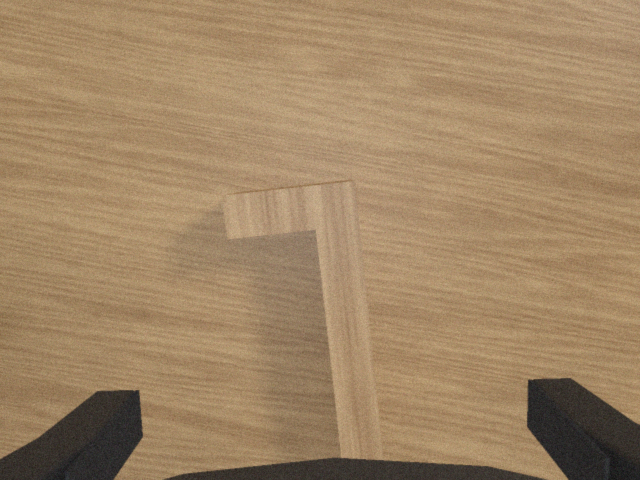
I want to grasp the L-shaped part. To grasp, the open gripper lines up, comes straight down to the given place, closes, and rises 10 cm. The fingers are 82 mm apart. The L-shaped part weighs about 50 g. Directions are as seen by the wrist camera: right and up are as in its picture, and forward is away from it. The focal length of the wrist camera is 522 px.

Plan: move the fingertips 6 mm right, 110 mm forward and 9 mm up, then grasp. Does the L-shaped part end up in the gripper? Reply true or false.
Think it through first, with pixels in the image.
Open fingertips: [244, 307] and [438, 301]
Their height above the table: 12 mm
Way in: clear.
The fingers overlap it by 22 mm from their tips.
Width at the pads: 16 mm
Once gripped, the pads press on it head-on.
Weight: about 50 g
Center of mass: [331, 300], 6 mm horizontally from the middle of where it's gripped
The pads can hold that.
Answer: true

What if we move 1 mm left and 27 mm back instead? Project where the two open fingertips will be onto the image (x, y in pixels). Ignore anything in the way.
[79, 469] and [590, 456]

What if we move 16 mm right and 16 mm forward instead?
[230, 392] and [569, 383]

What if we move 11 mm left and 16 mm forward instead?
[117, 391] and [454, 382]

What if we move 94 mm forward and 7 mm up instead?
[222, 316] and [432, 310]

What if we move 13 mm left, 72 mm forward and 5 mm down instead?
[173, 358] and [407, 352]

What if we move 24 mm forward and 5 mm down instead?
[172, 402] and [490, 394]

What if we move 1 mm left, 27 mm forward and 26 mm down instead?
[173, 478] and [483, 470]
